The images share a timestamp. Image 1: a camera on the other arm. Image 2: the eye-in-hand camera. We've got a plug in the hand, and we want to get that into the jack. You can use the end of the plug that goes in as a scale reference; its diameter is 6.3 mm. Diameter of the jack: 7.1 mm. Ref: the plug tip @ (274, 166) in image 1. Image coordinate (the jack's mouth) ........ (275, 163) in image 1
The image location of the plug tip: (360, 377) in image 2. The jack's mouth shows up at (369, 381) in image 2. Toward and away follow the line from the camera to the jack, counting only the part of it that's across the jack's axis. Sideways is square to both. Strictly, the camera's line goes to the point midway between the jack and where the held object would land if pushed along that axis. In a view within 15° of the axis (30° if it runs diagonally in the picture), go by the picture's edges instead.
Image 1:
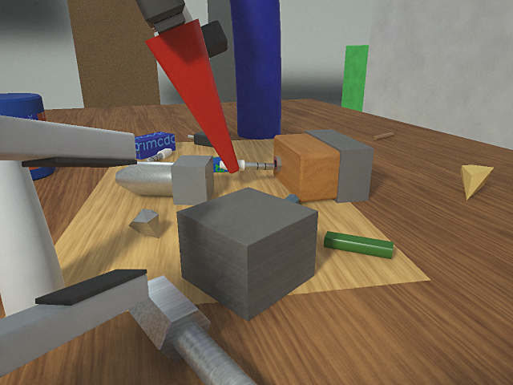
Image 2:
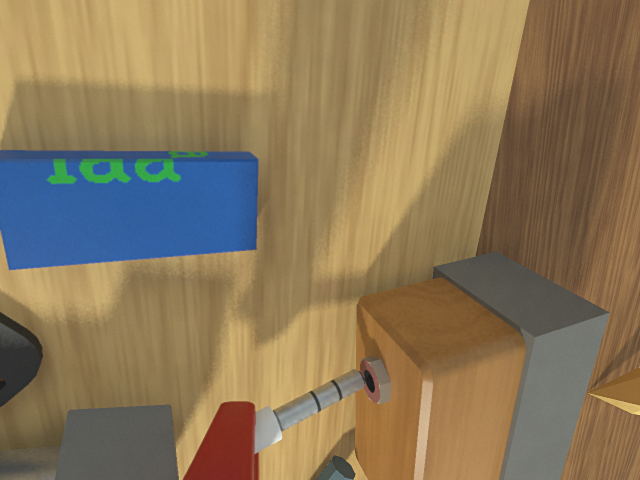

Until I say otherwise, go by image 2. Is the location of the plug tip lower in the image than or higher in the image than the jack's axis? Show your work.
Tip at (360, 377), jack at (369, 381)
Gap along the axis ≈ 1.5 mm
Pushed straight in, it lands at (365, 375)
Its miss has a component of 6.4 px up in the image
Scale that way ≈ 3.38 px/mm
Offset = 6.4 / 3.38 = 1.9 mm
So: Higher

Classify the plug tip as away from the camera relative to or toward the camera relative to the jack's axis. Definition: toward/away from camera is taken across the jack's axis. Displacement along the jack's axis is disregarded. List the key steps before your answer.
Image 2: tip at (360, 377), jack at (369, 381)
Image 1: tip at (274, 166), jack at (275, 163)
Let g be the gap along the axis, d the offset away from image 2's camera, and s the offset downward in image 2
s ≈ -1.9 mm
In image 2 it looks 2.2 mm out along the axis: 0.93 g + 0.36 d = 2.2
In image 1 it looks 2.9 mm across the axis (down is positive): 0.88 d - 0.48 s = 2.9
Solving: g = 1.5 mm, d = 2.3 mm
So: Away

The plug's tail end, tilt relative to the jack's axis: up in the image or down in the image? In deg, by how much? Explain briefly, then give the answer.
Tip at (360, 377)
30 mm back along its center line: (274, 422)
If it were straight, that would be at (268, 406)
The difference has a component of 17.0 px down in the image
At about 3.69 px/mm, that's 17.0 / 3.69 = 4.6 mm
Its tail end leans asin(4.6 / 30) = 9° that way, so its tip points up in the image
So: Down, 9°

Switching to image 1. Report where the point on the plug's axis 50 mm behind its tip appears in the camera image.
(221, 164)

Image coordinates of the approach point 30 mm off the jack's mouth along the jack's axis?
(243, 165)

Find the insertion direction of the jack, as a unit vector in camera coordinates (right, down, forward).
[0.97, -0.09, 0.24]

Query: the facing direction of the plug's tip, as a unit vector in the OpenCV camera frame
[0.93, 0.02, 0.36]

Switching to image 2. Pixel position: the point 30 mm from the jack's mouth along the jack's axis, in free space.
(276, 411)

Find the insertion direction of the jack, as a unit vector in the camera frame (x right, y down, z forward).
[0.93, -0.18, 0.33]

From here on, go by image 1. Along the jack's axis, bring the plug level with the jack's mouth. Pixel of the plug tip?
(275, 166)

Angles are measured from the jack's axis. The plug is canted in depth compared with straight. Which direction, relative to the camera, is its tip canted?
Away from the camera

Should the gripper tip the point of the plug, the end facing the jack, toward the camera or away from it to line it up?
Toward the camera
